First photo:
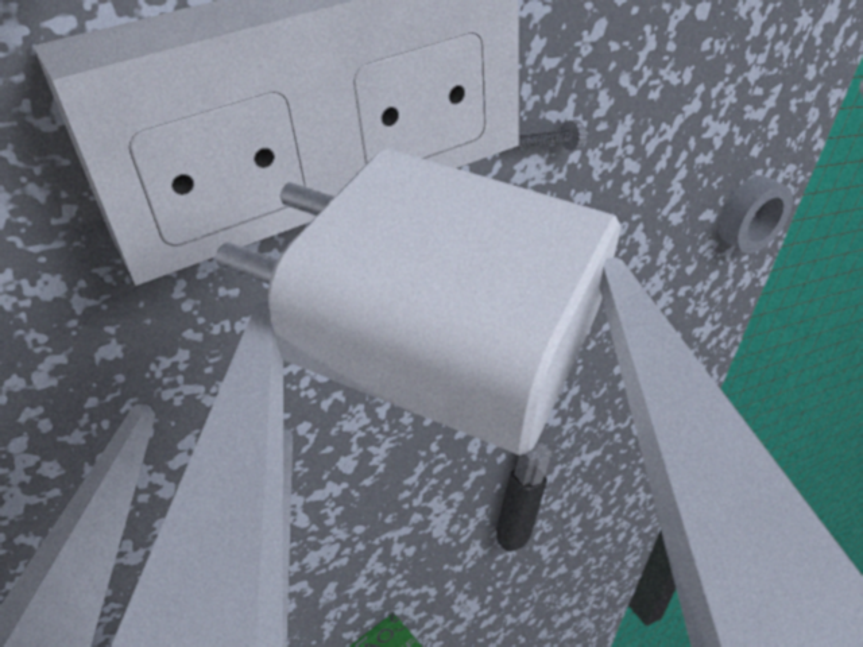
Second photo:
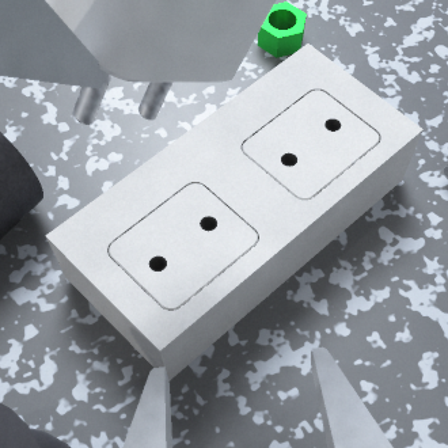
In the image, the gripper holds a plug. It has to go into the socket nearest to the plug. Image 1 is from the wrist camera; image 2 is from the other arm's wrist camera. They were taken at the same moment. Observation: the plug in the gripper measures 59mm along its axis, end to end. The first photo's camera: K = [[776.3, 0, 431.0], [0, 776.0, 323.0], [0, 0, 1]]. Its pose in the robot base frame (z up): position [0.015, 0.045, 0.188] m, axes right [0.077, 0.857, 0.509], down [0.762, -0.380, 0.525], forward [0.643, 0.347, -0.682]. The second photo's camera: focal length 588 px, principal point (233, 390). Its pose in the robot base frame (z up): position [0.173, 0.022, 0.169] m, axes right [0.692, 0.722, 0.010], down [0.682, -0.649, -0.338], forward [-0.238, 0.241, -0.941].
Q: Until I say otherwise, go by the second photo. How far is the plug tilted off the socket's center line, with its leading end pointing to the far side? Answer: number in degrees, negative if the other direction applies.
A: -12.7
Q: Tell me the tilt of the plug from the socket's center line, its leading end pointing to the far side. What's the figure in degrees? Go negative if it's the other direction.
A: -12.7
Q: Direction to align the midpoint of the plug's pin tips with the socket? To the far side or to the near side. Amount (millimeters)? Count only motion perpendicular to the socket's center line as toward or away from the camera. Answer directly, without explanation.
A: 6 mm to the near side
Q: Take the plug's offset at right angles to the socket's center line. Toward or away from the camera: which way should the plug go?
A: Toward the camera
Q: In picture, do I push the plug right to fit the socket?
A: Yes
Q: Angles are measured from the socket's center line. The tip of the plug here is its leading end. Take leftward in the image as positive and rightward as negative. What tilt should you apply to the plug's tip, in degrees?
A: -32.4°
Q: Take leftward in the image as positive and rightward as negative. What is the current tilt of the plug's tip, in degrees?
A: 32.4°
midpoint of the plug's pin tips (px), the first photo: (255, 221)
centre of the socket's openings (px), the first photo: (224, 170)
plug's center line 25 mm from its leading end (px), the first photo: (382, 265)
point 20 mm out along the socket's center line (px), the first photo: (256, 209)
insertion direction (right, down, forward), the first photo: [-0.51, -0.52, 0.68]
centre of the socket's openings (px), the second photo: (183, 243)
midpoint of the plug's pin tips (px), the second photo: (116, 117)
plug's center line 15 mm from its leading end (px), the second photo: (144, 51)
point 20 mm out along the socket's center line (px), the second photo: (178, 196)
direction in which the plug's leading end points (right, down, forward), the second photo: [-0.50, 0.54, 0.67]
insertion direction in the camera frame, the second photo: [-0.01, 0.34, 0.94]
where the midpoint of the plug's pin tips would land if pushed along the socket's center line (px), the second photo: (142, 232)
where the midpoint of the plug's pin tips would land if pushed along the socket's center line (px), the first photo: (184, 135)
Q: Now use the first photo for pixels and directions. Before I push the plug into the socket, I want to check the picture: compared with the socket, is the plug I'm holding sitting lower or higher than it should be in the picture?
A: higher
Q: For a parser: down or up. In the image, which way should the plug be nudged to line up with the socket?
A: down
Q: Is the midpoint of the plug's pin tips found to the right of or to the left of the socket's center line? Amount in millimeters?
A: 7 mm left
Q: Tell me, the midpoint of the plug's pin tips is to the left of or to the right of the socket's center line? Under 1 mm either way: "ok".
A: left
